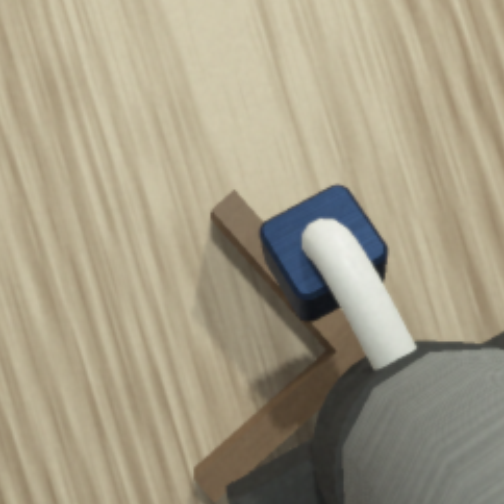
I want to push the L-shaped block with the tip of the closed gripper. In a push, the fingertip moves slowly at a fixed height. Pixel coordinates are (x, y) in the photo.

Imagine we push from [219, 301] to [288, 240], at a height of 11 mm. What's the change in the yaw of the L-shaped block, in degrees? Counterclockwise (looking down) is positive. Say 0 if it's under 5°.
-21
